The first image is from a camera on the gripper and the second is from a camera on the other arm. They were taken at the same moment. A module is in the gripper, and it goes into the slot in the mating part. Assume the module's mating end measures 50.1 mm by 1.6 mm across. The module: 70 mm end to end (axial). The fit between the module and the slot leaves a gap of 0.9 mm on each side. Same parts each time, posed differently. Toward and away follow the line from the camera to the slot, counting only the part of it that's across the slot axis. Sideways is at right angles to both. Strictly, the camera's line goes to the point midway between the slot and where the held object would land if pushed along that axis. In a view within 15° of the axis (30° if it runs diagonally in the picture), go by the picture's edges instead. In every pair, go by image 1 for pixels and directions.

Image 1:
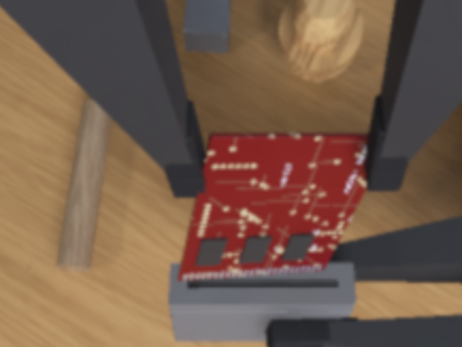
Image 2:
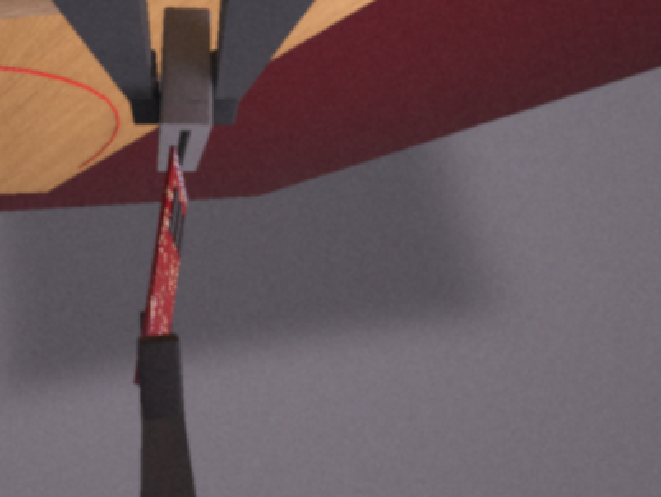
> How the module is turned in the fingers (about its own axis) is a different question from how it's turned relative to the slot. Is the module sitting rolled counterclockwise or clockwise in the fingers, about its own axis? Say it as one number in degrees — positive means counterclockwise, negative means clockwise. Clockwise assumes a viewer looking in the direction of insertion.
11
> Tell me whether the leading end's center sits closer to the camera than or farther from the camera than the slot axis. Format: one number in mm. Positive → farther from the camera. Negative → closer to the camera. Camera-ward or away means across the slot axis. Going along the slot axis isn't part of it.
-0.4
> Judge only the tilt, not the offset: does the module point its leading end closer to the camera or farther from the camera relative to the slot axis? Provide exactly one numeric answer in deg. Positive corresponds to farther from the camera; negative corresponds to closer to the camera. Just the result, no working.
-9
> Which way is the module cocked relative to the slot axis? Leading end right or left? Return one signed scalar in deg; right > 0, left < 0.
-8
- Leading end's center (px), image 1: [252, 273]
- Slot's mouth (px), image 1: [263, 283]

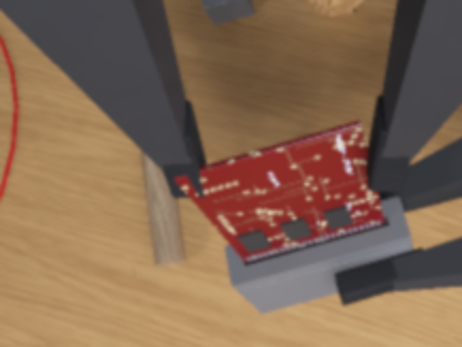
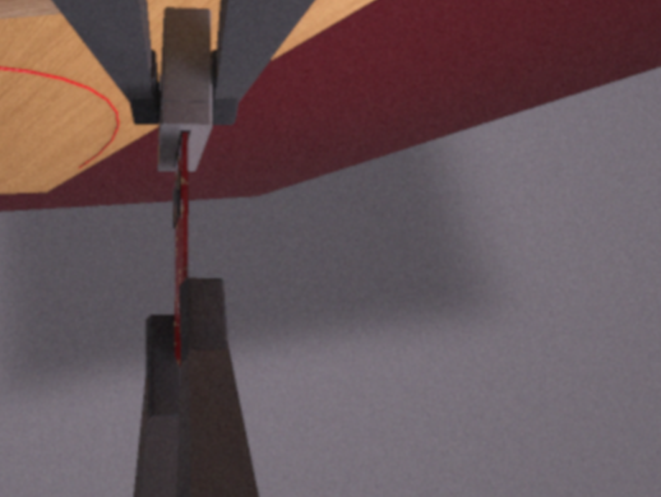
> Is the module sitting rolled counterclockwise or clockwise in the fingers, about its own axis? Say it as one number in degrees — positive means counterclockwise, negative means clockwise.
10
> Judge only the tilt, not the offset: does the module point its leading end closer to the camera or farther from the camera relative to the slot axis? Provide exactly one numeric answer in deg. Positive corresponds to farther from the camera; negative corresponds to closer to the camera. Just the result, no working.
0
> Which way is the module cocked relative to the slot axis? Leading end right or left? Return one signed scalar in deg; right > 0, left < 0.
0
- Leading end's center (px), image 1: [314, 241]
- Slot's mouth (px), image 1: [315, 241]

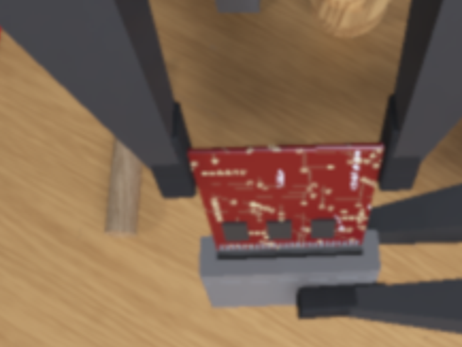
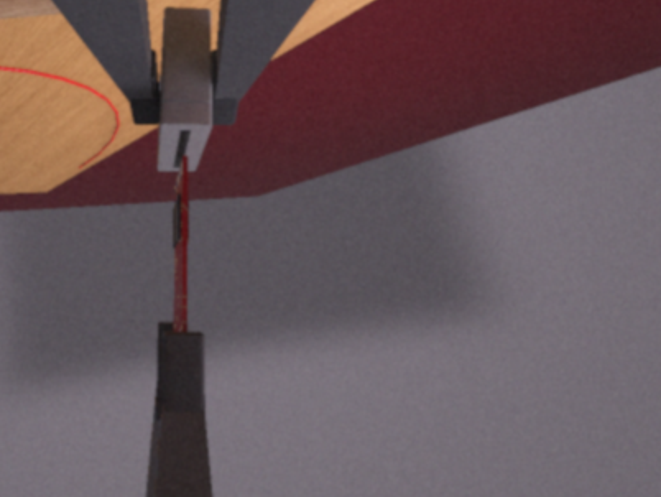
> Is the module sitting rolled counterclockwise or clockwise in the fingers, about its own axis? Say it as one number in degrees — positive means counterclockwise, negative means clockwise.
0
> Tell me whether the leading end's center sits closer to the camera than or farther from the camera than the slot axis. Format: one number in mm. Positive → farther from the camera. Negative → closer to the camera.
0.0
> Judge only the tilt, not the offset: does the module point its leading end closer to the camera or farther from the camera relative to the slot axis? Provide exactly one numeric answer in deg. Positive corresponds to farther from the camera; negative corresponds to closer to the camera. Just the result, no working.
0
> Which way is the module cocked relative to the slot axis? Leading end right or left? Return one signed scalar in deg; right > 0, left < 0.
0
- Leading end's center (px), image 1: [289, 245]
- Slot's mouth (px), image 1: [289, 253]

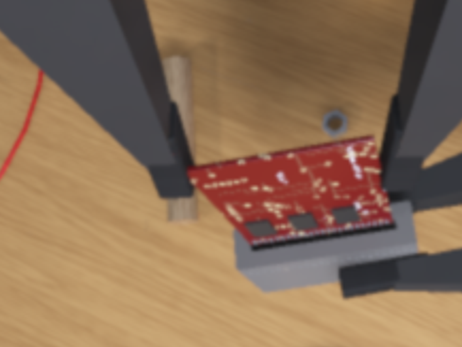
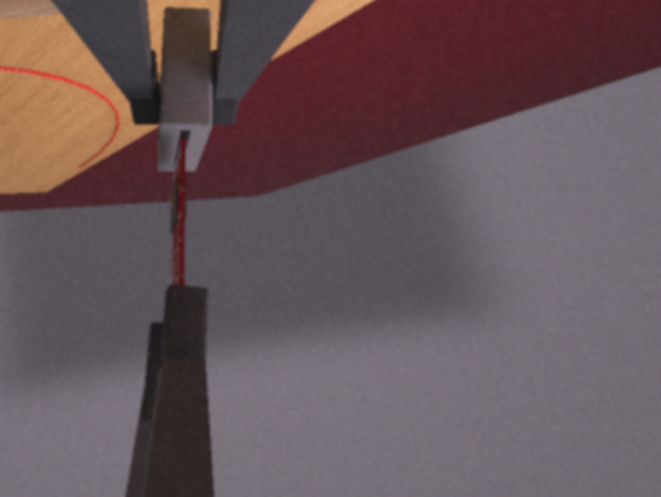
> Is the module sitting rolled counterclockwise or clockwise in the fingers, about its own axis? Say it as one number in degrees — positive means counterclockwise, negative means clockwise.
4
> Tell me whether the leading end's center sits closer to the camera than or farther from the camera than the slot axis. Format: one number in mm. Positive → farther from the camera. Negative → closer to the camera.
0.8
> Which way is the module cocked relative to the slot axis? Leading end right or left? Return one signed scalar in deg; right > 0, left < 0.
0
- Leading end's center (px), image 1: [320, 231]
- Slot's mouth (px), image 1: [322, 235]
